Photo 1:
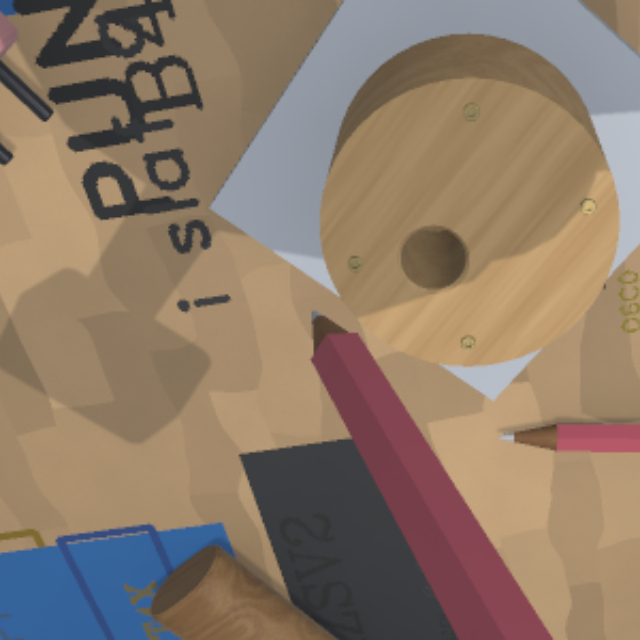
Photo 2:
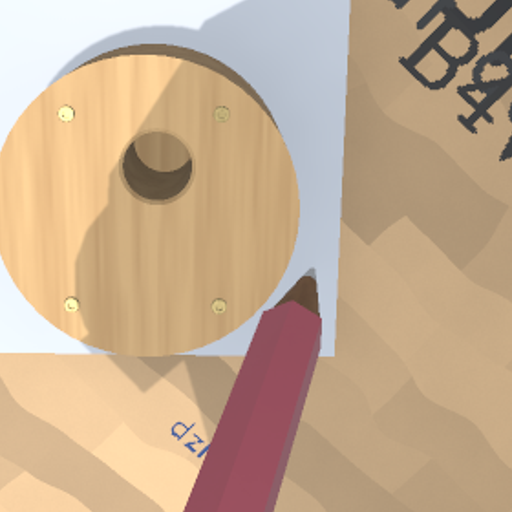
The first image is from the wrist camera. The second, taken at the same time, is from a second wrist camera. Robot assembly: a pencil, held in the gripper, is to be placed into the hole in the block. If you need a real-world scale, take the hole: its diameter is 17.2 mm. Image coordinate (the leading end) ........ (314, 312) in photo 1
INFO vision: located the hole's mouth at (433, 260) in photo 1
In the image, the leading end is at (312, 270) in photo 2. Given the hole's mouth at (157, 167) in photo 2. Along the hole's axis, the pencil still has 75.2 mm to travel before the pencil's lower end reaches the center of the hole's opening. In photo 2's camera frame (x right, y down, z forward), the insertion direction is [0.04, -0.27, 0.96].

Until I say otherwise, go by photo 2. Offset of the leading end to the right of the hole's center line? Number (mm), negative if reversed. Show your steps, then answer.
Leading end at (312, 270), hole at (157, 167)
Gap along the axis ≈ 75.2 mm
Pushed straight in, it lands at (283, 186)
Its miss has a component of 126.1 px to the right
Scale that way ≈ 4.07 px/mm
Offset = 126.1 / 4.07 = 31.0 mm
So: 31.0

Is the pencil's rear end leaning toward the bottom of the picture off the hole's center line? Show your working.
Leading end at (312, 270)
50 mm back along its center line: (251, 447)
If it were straight, that would be at (349, 377)
The difference has a component of 80.3 px toward the bottom of the picture
At about 7.07 px/mm, that's 80.3 / 7.07 = 11.4 mm
Its rear end leans asin(11.4 / 50) = 13° that way, so its leading end points toward the top of the picture
So: Yes

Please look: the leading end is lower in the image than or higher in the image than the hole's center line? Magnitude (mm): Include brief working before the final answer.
Leading end at (312, 270), hole at (157, 167)
Gap along the axis ≈ 75.2 mm
Pushed straight in, it lands at (283, 186)
Its miss has a component of 18.2 px toward the bottom of the picture
Scale that way ≈ 4.01 px/mm
Offset = 18.2 / 4.01 = 4.5 mm
So: Lower, 4.5 mm

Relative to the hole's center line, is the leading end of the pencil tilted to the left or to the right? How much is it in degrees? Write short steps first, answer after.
Leading end at (312, 270)
50 mm back along its center line: (251, 447)
If it were straight, that would be at (349, 377)
The difference has a component of 93.1 px to the left
At about 7.69 px/mm, that's 93.1 / 7.69 = 12.1 mm
Its rear end leans asin(12.1 / 50) = 14° that way, so its leading end points to the right
So: Right, 14 deg
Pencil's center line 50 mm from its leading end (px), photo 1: (390, 444)
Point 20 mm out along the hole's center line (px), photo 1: (432, 294)
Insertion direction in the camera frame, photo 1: [-0.01, -0.61, 0.79]
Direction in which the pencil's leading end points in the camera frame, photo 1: [-0.34, -0.55, 0.76]
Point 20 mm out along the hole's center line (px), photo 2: (152, 182)
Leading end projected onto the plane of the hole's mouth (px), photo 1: (344, 174)
